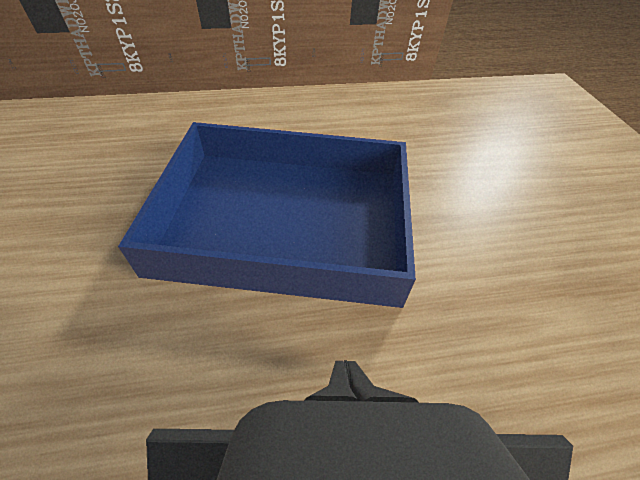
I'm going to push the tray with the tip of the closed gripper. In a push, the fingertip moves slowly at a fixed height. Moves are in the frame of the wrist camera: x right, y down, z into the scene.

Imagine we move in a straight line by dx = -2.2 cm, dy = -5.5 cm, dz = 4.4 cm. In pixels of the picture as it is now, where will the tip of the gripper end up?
[303, 252]

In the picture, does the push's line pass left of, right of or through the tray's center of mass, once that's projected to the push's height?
Through it

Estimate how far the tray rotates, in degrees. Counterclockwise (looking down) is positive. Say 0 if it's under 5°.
0
